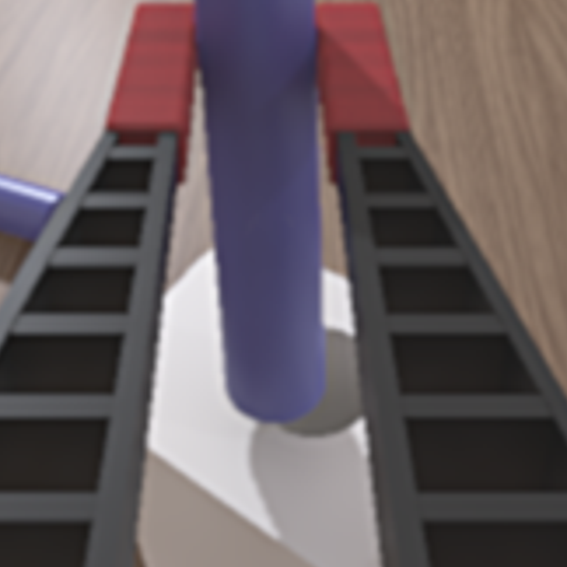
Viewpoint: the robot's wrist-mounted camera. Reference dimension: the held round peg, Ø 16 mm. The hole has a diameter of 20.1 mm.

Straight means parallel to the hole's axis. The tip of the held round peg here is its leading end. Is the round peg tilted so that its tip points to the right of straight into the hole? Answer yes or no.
no
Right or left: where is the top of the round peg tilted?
right
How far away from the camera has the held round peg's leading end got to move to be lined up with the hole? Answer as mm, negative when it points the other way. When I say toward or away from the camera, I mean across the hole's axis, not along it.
2
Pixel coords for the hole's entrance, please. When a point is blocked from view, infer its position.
(317, 378)
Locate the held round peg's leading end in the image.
(274, 378)
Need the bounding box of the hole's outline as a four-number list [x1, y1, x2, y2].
[255, 327, 379, 437]
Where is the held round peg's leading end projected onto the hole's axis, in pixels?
(313, 358)
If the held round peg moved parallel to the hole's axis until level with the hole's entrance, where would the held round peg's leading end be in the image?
(278, 399)
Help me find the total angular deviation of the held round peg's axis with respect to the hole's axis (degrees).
6
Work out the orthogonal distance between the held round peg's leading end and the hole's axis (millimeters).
7
